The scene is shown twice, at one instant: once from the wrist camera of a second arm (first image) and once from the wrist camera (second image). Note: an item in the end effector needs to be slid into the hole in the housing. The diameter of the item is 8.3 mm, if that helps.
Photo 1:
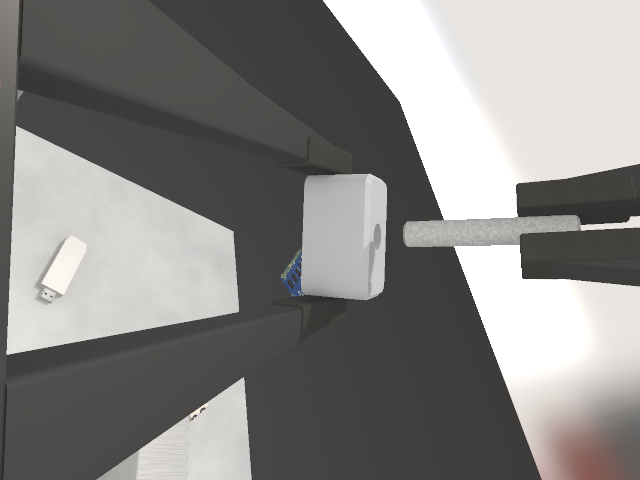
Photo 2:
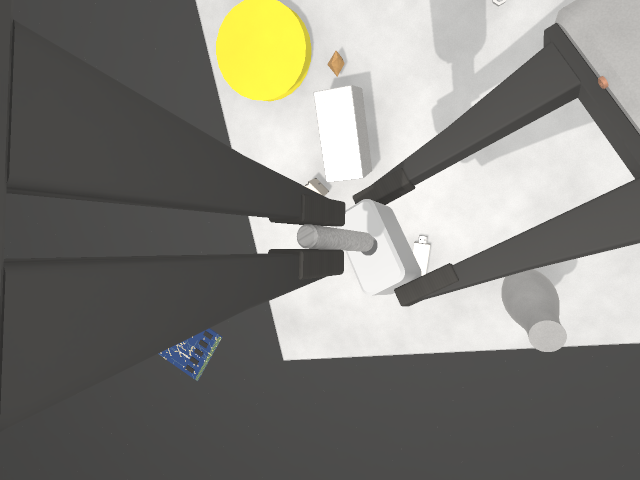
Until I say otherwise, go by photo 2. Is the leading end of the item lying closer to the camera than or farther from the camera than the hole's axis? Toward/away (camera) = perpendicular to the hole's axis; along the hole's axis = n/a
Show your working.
Photo 2: tip at (365, 242), hole at (368, 245)
Photo 1: tip at (405, 234), hole at (377, 236)
Let g be the gap along the axis, d the offset away from photo 2's camera, and s the offset downward in photo 2
s ≈ -1.3 mm
In photo 2 it looks 1.6 mm out along the axis: 0.44 g + 0.9 d + 0.01 s = 1.6
In photo 1 it looks 9.1 mm out along the axis: 0.96 g + 0.22 d + 0.17 s = 9.1
Solving: g = 10.5 mm, d = -3.3 mm
=> Closer

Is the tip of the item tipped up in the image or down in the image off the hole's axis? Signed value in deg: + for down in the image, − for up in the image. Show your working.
Tip at (365, 242)
30 mm back along its center line: (332, 238)
If it were straight, that would be at (330, 235)
The difference has a component of 2.9 px down in the image
At about 2.68 px/mm, that's 2.9 / 2.68 = 1.1 mm
Its tail end leans asin(1.1 / 30) = 2° that way, so its tip points up in the image
=> -2

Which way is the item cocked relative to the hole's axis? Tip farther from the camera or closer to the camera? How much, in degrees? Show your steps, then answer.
Tip at (365, 242)
30 mm back along its center line: (332, 238)
If it were straight, that would be at (330, 235)
The difference has a component of 3.1 px closer to the camera
At about 2.3 px/mm, that's 3.1 / 2.3 = 1.3 mm
Its tail end leans asin(1.3 / 30) = 2° that way, so its tip points farther from the camera
=> Farther, 2 degrees

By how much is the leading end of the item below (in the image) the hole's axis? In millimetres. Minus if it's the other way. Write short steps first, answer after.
Tip at (365, 242), hole at (368, 245)
Gap along the axis ≈ 10.4 mm
Pushed straight in, it lands at (375, 244)
Its miss has a component of 2.9 px up in the image
Scale that way ≈ 2.2 px/mm
Offset = 2.9 / 2.2 = 1.3 mm
=> -1.3
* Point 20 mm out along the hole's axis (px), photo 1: (437, 238)
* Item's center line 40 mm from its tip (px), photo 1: (542, 230)
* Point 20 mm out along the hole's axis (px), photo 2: (347, 241)
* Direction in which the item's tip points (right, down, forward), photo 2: [0.50, 0.06, 0.87]
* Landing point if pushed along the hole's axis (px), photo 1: (374, 233)
